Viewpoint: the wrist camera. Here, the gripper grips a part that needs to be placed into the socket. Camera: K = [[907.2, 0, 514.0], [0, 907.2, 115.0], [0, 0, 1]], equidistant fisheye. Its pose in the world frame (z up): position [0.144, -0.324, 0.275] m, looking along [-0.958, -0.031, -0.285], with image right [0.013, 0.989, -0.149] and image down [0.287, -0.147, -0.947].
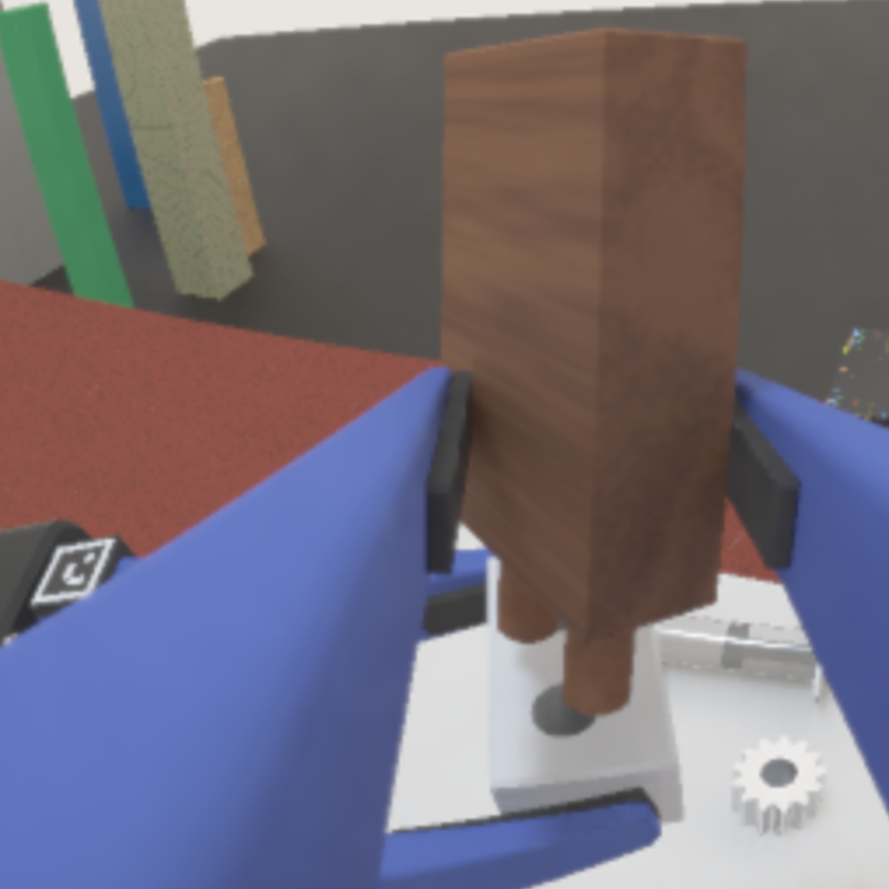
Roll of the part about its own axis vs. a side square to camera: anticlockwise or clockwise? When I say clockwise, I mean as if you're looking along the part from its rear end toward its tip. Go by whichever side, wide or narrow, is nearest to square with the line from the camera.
Anticlockwise
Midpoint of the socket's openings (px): (560,657)

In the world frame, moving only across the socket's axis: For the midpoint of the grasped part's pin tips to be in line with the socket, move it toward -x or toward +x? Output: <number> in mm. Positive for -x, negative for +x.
+7

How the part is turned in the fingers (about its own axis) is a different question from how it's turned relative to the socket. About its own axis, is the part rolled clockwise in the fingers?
No

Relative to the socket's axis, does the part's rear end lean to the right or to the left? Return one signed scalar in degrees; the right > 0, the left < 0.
+13

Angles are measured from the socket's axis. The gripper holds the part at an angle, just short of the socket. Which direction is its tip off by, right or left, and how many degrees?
Left, 13 degrees

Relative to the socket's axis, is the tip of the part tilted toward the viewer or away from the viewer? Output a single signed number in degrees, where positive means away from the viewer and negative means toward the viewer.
-19

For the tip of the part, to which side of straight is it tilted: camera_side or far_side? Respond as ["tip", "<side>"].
["tip", "camera_side"]
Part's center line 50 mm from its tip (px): (573,257)

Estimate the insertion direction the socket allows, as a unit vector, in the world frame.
[-0.06, 0.01, -1.00]

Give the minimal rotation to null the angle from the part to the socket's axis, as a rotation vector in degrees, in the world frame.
[10, 20, 0]

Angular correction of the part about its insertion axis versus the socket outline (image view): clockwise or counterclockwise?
clockwise

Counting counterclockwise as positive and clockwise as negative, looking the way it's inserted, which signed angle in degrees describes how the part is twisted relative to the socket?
26°
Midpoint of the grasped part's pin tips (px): (559,663)
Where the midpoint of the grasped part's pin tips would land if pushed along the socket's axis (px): (567,697)
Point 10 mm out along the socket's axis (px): (550,612)
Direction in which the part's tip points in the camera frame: [-0.02, 1.00, -0.01]

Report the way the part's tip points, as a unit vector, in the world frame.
[0.29, -0.16, -0.94]

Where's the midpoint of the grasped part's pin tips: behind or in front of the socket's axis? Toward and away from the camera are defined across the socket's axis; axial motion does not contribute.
In front

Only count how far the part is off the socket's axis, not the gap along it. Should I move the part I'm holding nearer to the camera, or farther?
I should move it farther.
